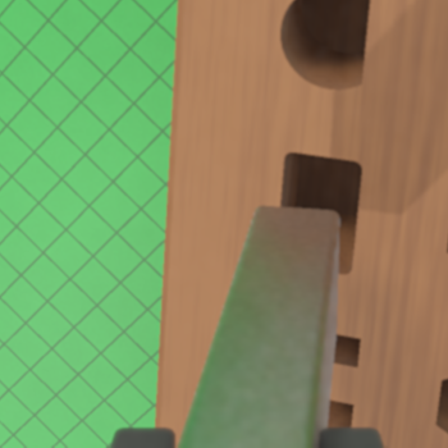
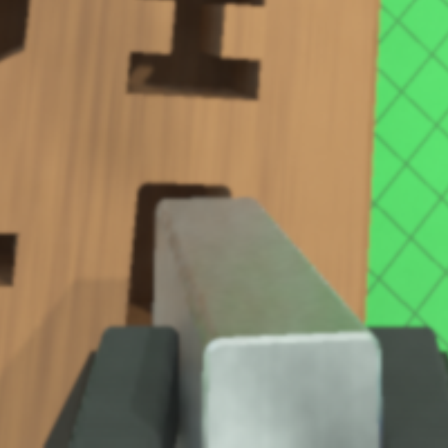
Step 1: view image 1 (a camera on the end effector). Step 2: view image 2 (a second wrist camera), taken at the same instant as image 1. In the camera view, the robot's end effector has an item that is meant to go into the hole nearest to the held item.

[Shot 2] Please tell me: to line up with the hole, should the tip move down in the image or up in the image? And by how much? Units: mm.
down, 1.1 mm
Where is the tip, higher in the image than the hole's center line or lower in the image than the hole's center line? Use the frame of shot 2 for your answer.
higher
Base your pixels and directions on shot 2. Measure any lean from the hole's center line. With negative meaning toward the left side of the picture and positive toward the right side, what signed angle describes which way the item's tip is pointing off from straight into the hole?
+3.3°
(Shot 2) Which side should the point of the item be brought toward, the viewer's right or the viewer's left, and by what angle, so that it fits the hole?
The viewer's left, 3.3°
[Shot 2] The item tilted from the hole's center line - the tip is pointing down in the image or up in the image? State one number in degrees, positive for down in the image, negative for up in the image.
0.4
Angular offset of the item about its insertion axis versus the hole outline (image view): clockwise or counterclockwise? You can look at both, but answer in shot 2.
counterclockwise
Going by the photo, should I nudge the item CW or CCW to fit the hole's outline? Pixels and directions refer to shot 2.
Nudge it 3.9° CW.
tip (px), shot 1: [296, 269]
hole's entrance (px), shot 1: [318, 213]
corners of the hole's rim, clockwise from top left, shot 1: [284, 150], [363, 162], [351, 276], [275, 263]
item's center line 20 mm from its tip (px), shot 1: [280, 346]
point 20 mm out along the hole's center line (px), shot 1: [300, 272]
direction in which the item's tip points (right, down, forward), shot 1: [0.15, -0.20, 0.97]
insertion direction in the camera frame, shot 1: [0.21, -0.19, 0.96]
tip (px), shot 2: [206, 286]
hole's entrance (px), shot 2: [179, 264]
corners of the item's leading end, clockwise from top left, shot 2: [155, 199], [259, 196], [258, 375], [152, 380]
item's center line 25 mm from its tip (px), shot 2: [232, 347]
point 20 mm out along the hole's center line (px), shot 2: [201, 302]
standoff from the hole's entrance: 17.2 mm
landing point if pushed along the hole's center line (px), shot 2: [187, 255]
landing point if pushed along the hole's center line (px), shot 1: [312, 219]
